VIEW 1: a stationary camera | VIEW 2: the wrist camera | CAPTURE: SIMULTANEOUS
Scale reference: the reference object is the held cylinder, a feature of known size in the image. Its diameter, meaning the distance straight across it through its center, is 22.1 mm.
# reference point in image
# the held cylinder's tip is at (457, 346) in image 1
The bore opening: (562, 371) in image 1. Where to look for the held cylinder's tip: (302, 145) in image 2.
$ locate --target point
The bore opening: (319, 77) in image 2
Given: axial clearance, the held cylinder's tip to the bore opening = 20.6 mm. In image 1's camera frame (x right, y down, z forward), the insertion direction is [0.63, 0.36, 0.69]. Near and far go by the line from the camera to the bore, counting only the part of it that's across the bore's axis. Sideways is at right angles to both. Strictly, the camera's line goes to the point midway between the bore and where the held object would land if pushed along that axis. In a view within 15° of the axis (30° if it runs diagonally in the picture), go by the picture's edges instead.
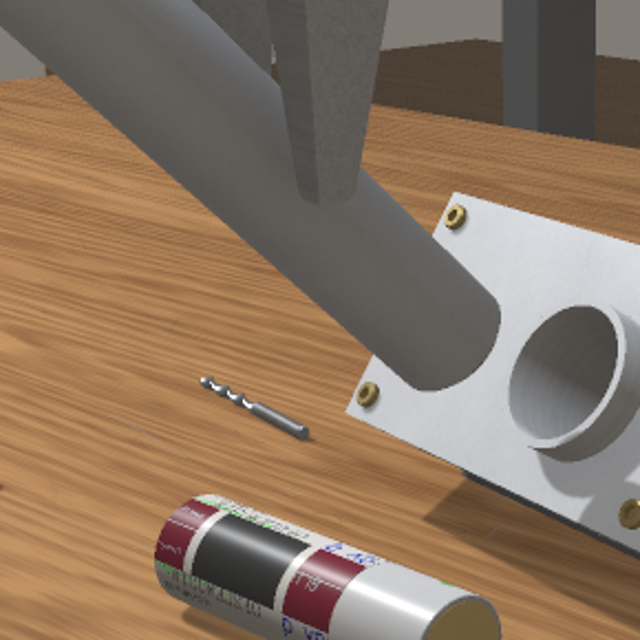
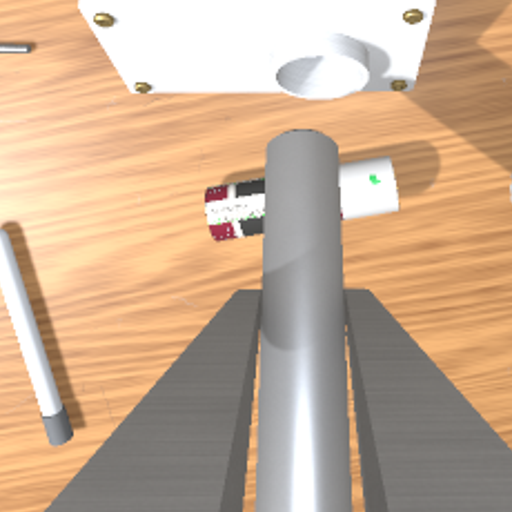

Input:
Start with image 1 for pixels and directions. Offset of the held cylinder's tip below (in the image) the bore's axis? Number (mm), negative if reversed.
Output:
5
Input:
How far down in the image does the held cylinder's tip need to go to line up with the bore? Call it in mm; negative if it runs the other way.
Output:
-5
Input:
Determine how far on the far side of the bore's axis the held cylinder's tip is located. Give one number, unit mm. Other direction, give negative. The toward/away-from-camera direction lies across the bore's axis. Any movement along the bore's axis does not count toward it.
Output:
5
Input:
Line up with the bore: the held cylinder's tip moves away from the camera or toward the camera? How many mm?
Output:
toward, 5 mm
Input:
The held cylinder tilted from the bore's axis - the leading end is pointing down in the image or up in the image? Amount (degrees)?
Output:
down, 11 degrees
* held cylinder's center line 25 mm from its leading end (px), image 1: (371, 266)
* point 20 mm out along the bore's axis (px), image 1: (488, 329)
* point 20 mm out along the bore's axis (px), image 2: (319, 137)
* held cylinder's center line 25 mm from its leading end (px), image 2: (302, 218)
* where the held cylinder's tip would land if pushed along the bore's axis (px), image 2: (302, 85)
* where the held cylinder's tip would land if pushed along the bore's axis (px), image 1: (533, 388)
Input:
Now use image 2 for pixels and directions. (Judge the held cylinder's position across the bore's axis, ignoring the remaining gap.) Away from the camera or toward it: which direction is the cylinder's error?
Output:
Away from the camera.
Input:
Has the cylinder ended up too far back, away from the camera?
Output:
Yes
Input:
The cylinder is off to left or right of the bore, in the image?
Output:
Left
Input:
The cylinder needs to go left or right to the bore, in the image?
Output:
Right
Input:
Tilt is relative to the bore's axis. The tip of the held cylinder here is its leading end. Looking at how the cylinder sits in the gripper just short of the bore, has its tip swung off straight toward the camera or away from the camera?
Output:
Its tip has swung 11° away from the camera.
